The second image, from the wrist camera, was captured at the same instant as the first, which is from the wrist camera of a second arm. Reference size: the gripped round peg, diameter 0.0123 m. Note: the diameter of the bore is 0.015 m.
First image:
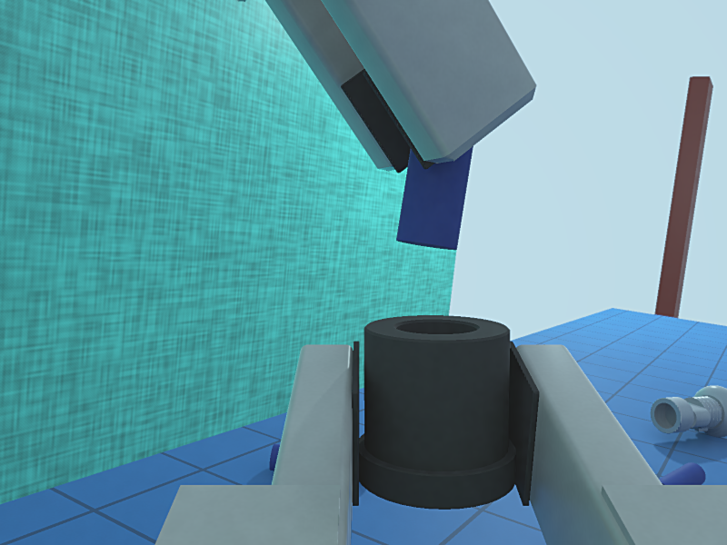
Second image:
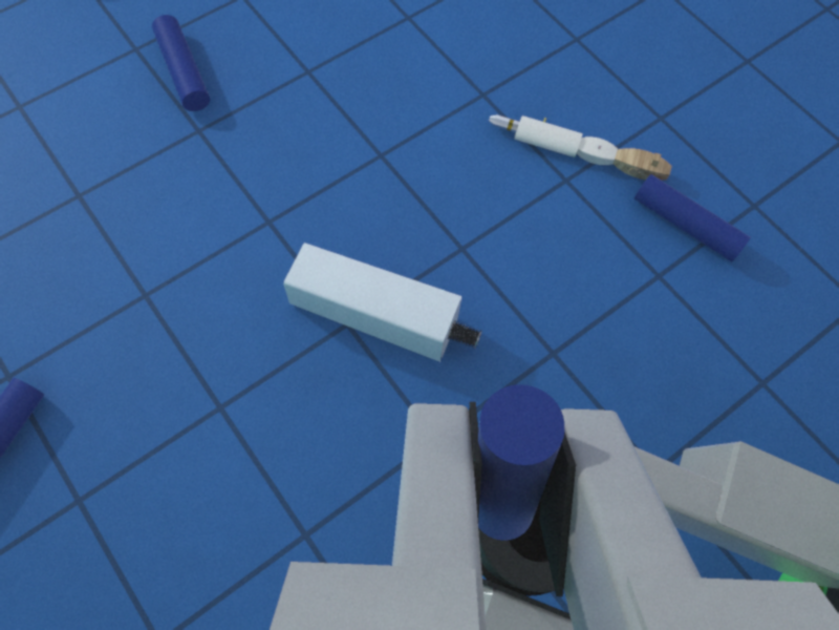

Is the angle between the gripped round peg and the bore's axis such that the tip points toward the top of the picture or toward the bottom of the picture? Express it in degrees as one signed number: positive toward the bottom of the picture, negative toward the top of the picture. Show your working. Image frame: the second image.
Tip at (502, 508)
30 mm back along its center line: (513, 461)
If it were straight, that would be at (520, 495)
The difference has a component of 34.0 px toward the top of the picture
At about 6.27 px/mm, that's 34.0 / 6.27 = 5.4 mm
Its rear end leans asin(5.4 / 30) = 10° that way, so its tip points toward the bottom of the picture
Answer: 10
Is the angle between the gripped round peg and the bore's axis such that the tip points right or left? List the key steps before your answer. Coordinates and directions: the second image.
Tip at (502, 508)
30 mm back along its center line: (513, 461)
If it were straight, that would be at (520, 495)
The difference has a component of 5.3 px left
At about 6.16 px/mm, that's 5.3 / 6.16 = 0.9 mm
Its rear end leans asin(0.9 / 30) = 2° that way, so its tip points right
Answer: right
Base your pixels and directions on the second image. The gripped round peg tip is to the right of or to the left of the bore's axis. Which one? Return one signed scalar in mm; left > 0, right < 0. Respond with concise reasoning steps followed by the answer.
Tip at (502, 508), bore at (540, 525)
Gap along the axis ≈ 14.7 mm
Pushed straight in, it lands at (496, 513)
Its miss has a component of 43.4 px left
Scale that way ≈ 4.63 px/mm
Offset = 43.4 / 4.63 = 9.4 mm
Answer: 9.4
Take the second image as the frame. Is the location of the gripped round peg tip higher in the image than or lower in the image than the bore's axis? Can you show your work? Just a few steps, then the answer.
Tip at (502, 508), bore at (540, 525)
Gap along the axis ≈ 14.7 mm
Pushed straight in, it lands at (496, 513)
Its miss has a component of 11.9 px toward the top of the picture
Scale that way ≈ 4.79 px/mm
Offset = 11.9 / 4.79 = 2.5 mm
Answer: higher
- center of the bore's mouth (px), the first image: (436, 326)
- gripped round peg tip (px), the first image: (426, 245)
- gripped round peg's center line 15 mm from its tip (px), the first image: (438, 170)
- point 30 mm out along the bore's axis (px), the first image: (437, 163)
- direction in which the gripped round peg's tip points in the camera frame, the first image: [-0.16, 0.99, 0.00]
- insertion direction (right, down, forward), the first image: [0.00, 1.00, 0.09]
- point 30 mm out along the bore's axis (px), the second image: (564, 516)
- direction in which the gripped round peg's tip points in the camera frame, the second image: [0.04, 0.48, 0.88]
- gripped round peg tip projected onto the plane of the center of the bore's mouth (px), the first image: (425, 317)
